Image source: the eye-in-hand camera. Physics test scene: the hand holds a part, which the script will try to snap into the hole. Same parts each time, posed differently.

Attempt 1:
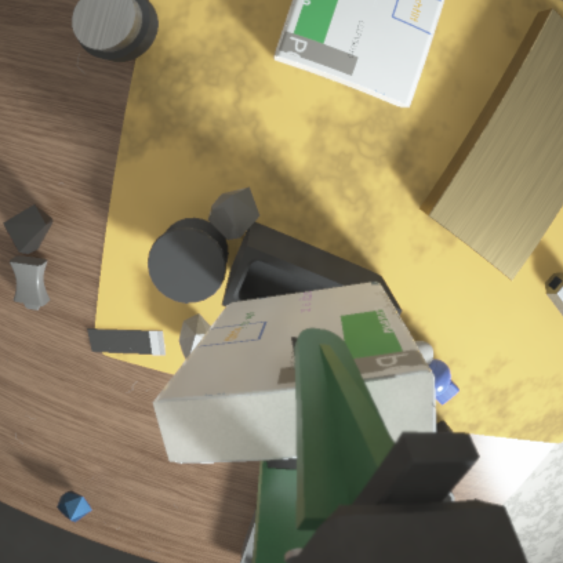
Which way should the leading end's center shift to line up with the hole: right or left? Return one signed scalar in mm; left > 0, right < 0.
-4.5
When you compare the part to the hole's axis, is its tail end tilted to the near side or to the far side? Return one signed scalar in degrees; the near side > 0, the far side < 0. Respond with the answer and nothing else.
11
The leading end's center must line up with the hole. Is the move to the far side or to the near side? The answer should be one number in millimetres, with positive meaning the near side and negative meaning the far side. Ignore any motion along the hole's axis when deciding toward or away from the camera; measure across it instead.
-4.4
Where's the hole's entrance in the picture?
(313, 308)

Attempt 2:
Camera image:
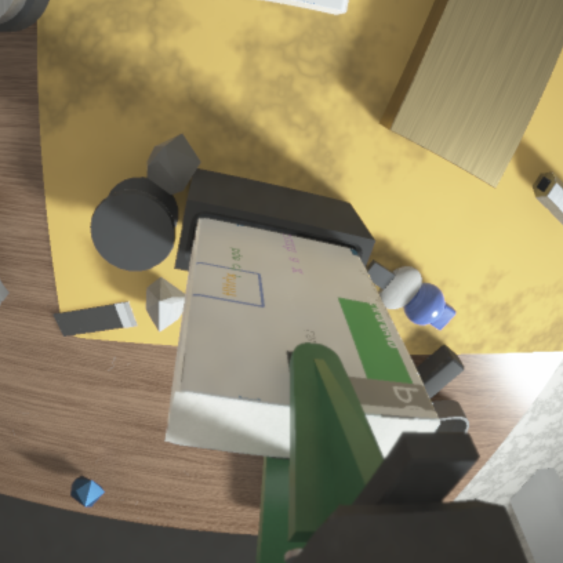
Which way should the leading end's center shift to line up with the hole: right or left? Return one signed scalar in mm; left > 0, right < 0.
0.1
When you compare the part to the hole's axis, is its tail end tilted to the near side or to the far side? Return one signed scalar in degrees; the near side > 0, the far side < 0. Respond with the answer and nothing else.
0
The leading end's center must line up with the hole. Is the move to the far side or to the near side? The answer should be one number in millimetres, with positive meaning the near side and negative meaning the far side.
0.0
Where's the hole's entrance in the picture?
(275, 254)

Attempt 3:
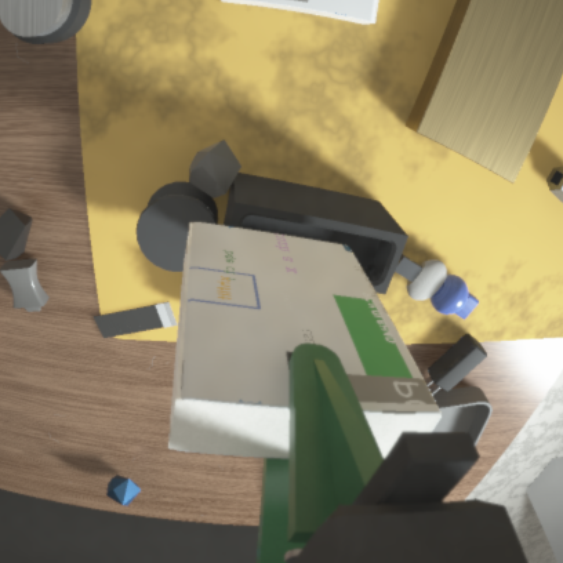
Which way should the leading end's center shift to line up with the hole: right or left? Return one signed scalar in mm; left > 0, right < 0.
-23.8
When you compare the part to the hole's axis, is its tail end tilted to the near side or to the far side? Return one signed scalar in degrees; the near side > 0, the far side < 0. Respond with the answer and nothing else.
-1
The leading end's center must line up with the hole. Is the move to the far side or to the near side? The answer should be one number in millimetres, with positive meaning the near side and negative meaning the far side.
-12.4
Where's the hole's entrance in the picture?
(317, 251)

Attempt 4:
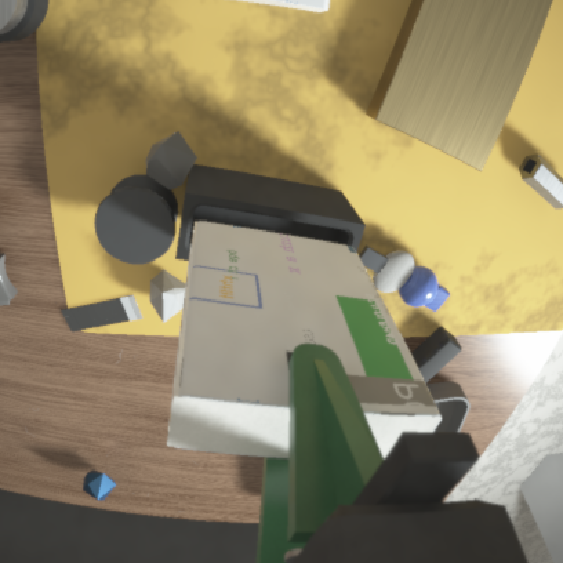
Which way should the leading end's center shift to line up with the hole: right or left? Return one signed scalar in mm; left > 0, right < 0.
-0.1
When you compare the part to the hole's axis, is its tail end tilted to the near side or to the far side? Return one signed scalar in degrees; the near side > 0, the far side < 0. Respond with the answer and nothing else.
0
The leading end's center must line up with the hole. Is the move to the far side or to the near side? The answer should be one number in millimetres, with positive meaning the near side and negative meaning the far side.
0.1
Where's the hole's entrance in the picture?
(270, 241)

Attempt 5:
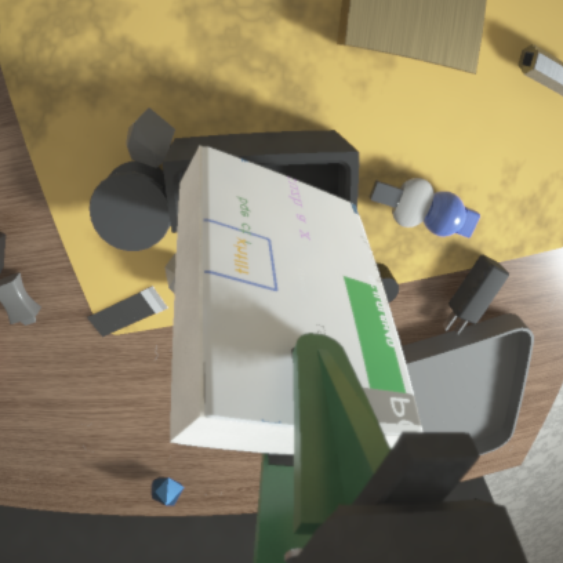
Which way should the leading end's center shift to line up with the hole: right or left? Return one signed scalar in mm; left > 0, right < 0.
4.1
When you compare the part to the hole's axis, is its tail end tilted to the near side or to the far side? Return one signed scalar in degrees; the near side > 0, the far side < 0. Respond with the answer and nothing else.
-20
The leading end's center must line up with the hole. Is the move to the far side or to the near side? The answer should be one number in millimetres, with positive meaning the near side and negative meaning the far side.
-4.0
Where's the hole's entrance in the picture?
(263, 192)

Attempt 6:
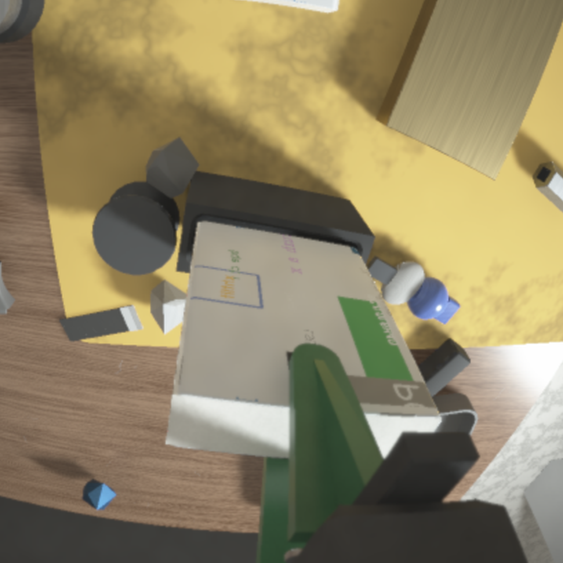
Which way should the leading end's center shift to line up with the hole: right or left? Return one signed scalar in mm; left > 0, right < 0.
0.0
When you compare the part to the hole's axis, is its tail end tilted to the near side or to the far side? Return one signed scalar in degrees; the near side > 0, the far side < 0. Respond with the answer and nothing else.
0
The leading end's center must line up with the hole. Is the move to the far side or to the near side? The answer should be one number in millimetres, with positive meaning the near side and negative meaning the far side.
0.0
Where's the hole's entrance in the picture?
(275, 253)

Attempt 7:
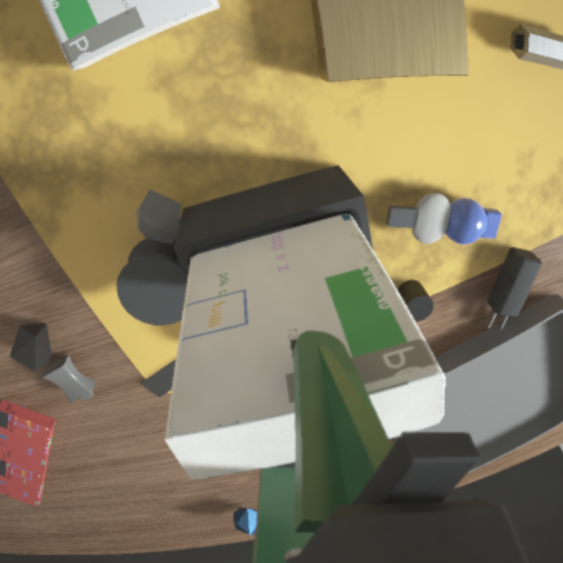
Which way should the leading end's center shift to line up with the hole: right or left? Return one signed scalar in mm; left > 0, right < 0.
-0.6
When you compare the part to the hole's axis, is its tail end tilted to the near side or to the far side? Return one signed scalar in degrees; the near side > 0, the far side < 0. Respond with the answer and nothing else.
0
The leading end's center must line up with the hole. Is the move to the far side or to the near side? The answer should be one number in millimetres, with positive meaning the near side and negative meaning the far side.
-0.5
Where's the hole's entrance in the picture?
(277, 255)

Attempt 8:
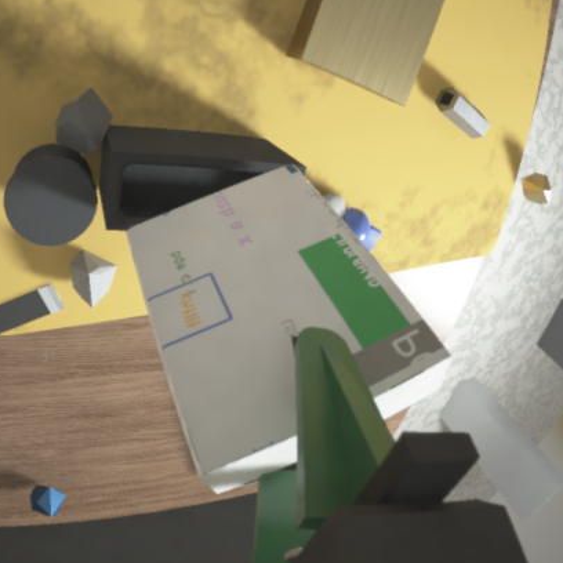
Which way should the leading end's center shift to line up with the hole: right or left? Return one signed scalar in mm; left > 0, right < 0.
-0.3
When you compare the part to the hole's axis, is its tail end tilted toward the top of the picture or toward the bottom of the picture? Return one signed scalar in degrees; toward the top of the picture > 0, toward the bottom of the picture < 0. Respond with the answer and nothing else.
-10
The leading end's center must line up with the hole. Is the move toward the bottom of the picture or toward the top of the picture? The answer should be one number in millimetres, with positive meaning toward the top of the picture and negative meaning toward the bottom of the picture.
3.8
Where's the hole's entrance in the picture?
(210, 196)
